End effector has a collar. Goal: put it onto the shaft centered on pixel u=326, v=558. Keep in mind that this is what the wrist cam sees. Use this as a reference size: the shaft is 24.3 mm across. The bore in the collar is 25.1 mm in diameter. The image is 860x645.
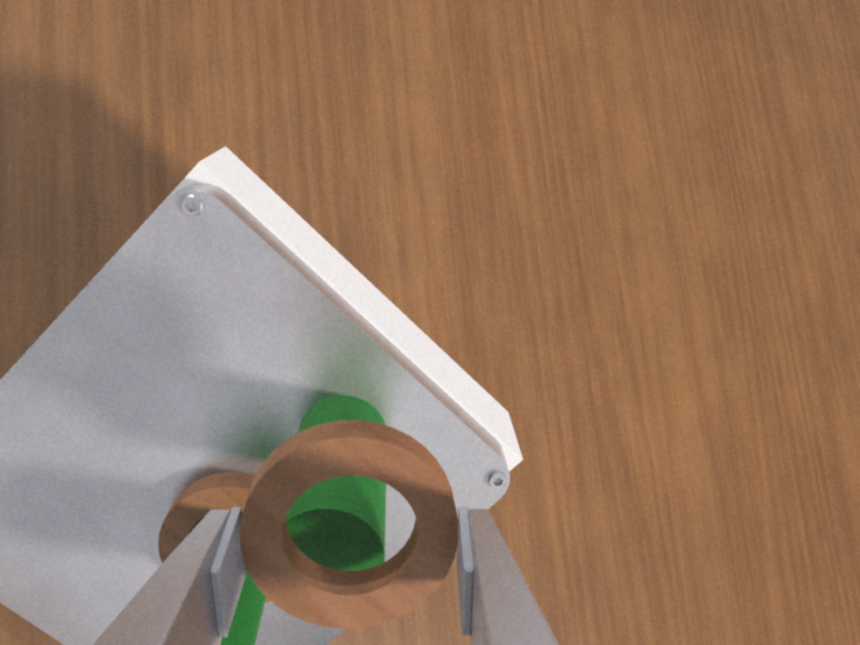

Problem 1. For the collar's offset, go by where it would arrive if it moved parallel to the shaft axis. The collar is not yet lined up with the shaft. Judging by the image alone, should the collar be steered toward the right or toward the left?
Toward the left
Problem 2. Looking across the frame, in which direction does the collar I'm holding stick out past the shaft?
To the right.
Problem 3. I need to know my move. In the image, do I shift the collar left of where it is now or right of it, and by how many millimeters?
Left of it, 3.9 mm
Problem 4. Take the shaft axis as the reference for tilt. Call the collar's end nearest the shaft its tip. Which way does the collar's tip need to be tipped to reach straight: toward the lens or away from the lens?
Toward the lens, by 3°.
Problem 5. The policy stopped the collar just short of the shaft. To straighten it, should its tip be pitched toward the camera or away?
Its tip should be pitched toward the camera.
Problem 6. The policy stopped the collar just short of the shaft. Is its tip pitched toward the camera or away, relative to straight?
Its tip is pitched away from the camera.
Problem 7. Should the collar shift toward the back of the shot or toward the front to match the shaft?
Toward the back
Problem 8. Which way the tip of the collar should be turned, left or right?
It should be turned to the right.
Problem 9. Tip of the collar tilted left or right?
Left
